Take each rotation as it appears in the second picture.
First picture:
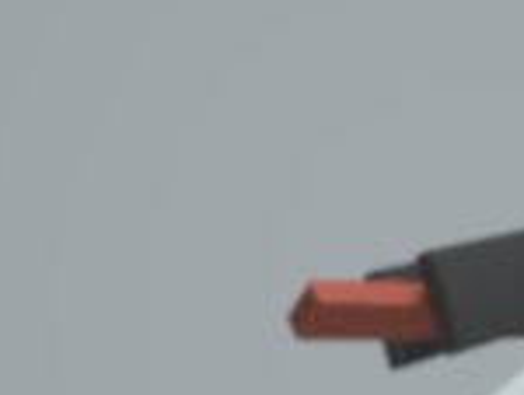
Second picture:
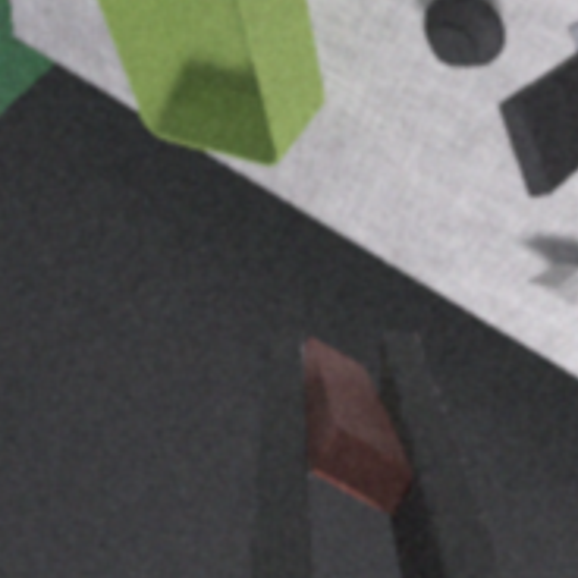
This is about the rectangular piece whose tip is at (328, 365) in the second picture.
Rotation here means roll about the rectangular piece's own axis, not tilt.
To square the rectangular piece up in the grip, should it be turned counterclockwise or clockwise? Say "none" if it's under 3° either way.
counterclockwise

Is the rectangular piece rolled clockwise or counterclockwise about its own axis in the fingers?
clockwise
